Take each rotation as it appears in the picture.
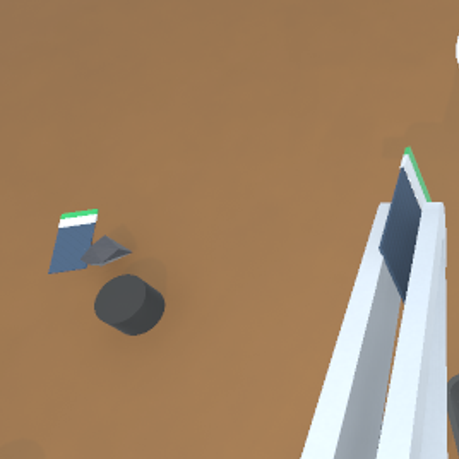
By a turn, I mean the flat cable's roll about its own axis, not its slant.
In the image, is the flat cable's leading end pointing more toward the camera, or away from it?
away
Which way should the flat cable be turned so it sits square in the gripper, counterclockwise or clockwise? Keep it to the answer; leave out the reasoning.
clockwise
